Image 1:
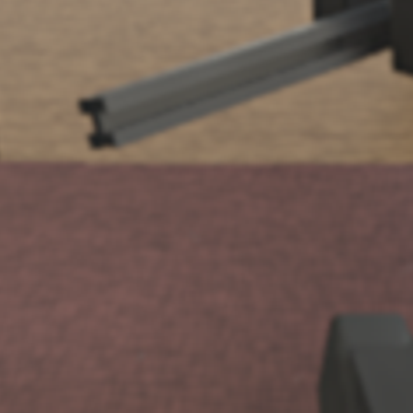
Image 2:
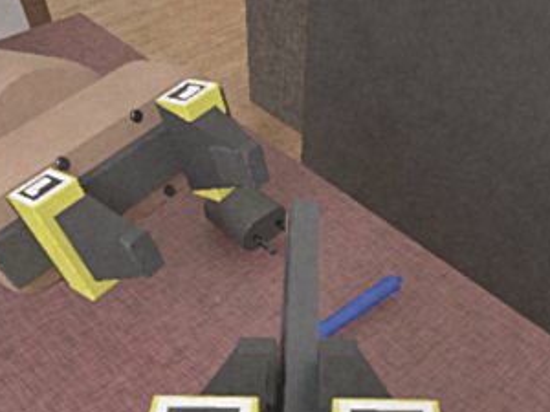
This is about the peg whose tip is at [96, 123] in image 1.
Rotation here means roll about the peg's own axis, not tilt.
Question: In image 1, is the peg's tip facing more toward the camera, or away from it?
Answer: toward
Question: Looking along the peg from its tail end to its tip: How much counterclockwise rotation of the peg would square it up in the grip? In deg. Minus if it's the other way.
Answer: 18
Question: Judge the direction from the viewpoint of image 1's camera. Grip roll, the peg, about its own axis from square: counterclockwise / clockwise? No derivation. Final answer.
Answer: counterclockwise
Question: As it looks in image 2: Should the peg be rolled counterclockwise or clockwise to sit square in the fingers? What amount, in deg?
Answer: counterclockwise, 18°
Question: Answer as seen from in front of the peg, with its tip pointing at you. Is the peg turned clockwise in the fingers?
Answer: no
